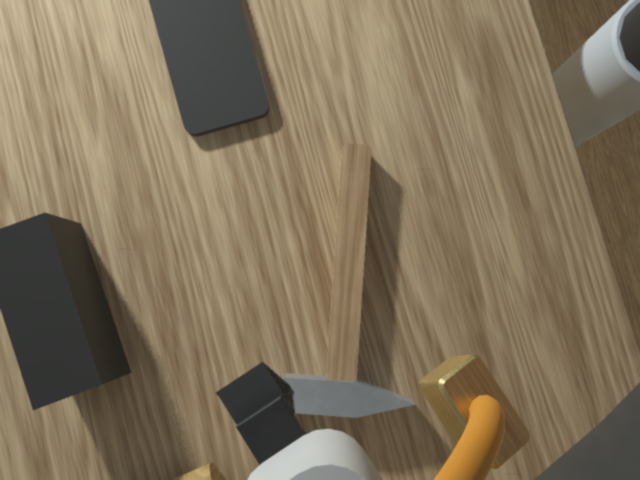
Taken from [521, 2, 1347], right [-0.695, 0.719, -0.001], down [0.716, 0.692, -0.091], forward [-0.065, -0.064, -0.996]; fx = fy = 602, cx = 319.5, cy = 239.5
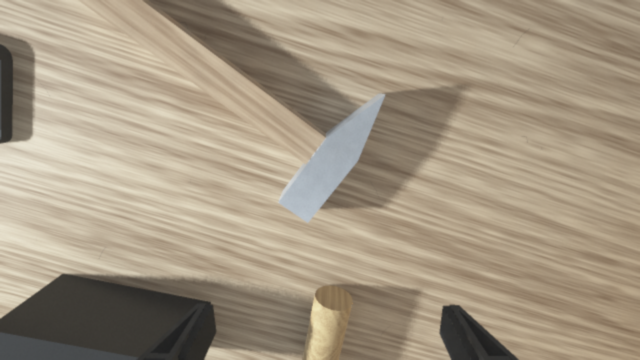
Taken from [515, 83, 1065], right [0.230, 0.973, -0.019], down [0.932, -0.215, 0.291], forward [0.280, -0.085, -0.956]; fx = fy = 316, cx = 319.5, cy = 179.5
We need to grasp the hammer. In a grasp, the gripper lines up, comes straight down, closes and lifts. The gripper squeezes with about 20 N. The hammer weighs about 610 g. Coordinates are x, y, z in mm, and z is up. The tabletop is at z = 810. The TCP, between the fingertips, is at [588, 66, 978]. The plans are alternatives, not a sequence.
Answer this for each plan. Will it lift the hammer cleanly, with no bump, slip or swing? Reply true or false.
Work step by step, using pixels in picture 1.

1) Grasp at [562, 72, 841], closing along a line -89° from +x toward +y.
Open fingertips: [314, 359] and [380, 422]
Their height above the table: 31 mm
Way in: clear.
Between the pads: nothing. They close 2 mm short of it.
Answer: false

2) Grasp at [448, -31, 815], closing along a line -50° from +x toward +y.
Open fingertips: [309, 207] and [393, 213]
Their height above the table: 5 mm
Way in: clear.
The fingers overlap it by 16 mm from their tips.
Width at the pads: 25 mm
Once gripped, the pads press on it head-on.
Weight: about 610 g
Center of mass: [337, 380], 148 mm horizontally from the middle of where it's gripped
That's more twist than the pads can resist.
Answer: false
